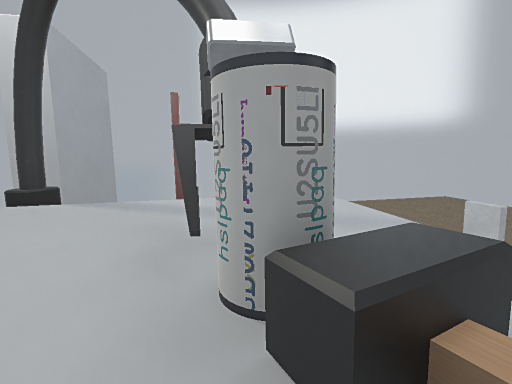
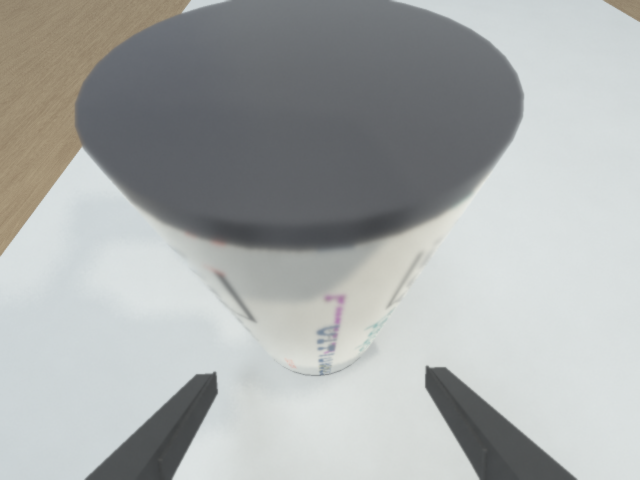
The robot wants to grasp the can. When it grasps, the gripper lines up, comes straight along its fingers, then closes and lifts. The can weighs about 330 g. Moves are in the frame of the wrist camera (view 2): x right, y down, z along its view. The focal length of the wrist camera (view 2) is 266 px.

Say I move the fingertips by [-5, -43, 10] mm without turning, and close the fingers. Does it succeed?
Yes
